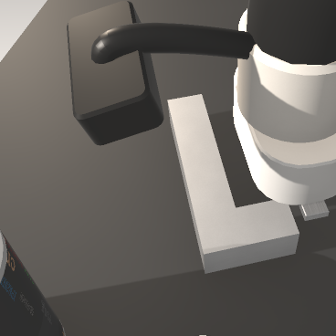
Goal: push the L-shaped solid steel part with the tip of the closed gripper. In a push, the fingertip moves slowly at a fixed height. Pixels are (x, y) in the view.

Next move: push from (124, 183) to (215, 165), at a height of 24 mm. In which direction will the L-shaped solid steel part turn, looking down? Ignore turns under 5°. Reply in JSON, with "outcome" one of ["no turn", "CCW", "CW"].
{"outcome": "CW"}
